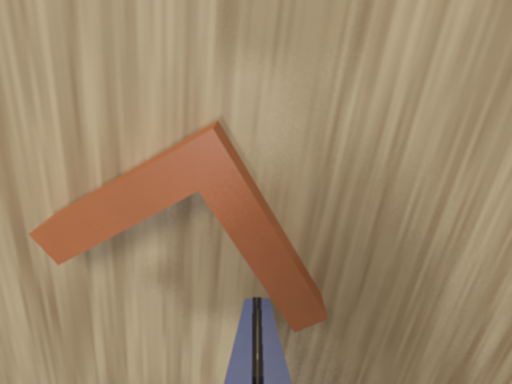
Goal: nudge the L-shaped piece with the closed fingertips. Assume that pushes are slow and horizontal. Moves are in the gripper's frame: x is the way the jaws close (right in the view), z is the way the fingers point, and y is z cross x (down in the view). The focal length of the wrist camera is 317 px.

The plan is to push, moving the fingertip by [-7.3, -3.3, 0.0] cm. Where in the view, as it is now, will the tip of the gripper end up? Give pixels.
[55, 237]

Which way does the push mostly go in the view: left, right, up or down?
left

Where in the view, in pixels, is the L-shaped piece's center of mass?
[203, 222]

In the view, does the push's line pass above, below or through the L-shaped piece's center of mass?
Below it

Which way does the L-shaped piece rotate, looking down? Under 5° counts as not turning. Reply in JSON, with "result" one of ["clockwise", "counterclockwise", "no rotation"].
{"result": "clockwise"}

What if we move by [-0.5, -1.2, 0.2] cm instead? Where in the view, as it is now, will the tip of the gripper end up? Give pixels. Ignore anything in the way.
[242, 279]

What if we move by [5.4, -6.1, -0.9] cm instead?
[431, 169]
